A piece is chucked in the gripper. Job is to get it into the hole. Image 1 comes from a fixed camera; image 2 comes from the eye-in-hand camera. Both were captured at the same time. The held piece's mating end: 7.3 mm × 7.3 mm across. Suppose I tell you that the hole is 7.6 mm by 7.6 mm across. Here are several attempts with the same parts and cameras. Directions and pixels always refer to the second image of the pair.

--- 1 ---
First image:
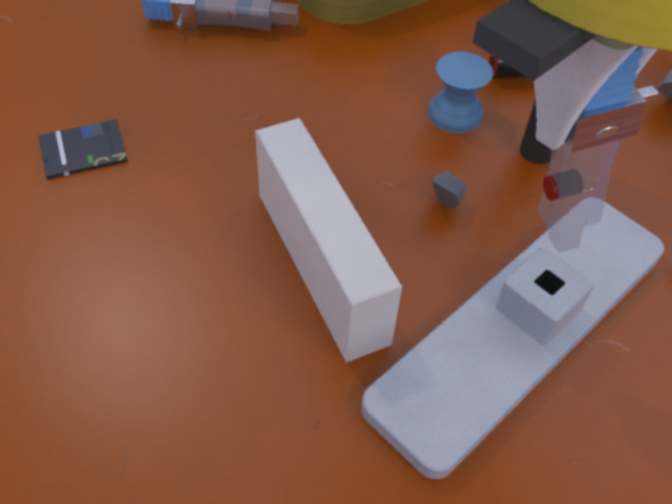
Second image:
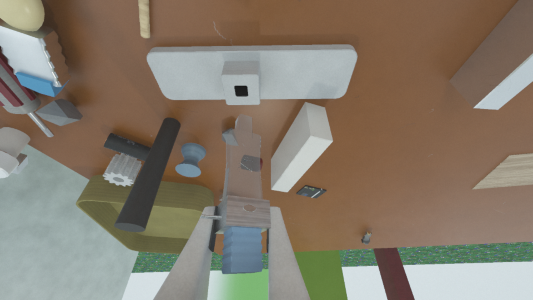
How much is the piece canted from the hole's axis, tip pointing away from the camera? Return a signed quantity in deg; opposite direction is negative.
-5

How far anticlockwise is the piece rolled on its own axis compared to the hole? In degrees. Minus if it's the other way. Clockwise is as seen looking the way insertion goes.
-28

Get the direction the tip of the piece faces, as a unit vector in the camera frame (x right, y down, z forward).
[-0.05, -0.85, 0.53]

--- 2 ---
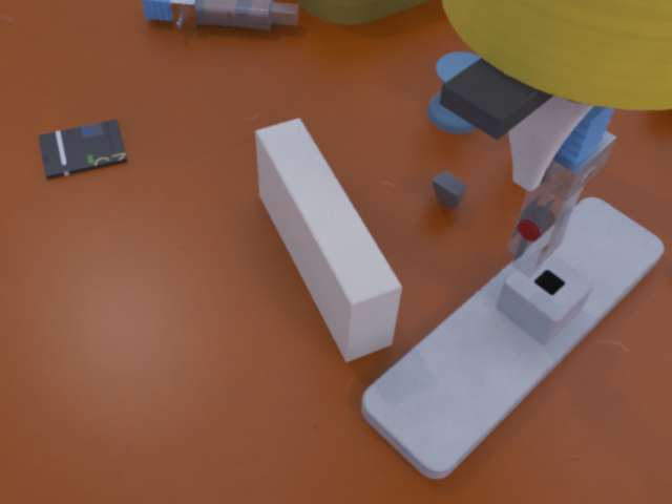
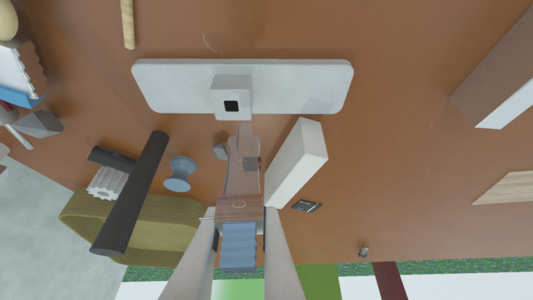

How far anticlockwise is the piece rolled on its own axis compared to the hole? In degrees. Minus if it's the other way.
1

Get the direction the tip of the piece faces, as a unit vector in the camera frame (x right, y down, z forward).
[-0.03, -0.77, 0.64]
